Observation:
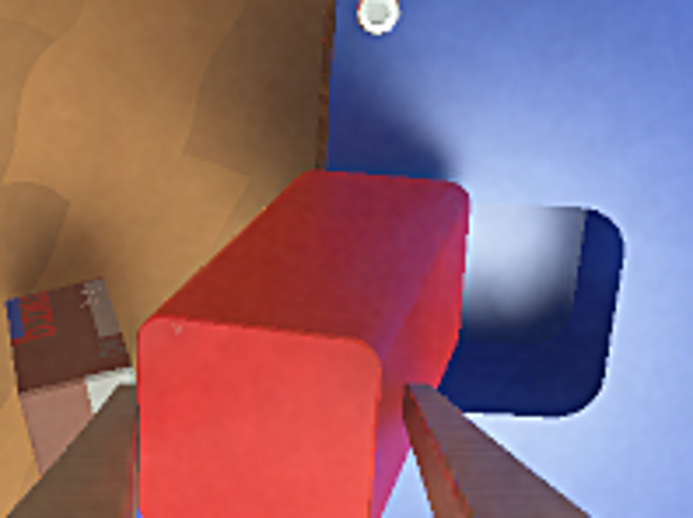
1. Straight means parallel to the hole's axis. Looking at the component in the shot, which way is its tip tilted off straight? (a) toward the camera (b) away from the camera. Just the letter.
b
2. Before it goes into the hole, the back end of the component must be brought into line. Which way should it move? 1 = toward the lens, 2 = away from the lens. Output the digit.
2
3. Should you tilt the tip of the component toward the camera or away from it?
toward
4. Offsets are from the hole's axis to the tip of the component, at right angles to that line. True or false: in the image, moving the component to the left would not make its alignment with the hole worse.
False
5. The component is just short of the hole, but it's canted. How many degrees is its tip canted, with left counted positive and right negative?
-12°
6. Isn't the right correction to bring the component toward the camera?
No
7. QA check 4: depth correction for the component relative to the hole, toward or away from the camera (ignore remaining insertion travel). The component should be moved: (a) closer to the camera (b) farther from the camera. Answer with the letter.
b
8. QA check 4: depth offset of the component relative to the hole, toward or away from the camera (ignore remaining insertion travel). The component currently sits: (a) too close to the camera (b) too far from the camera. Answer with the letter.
a
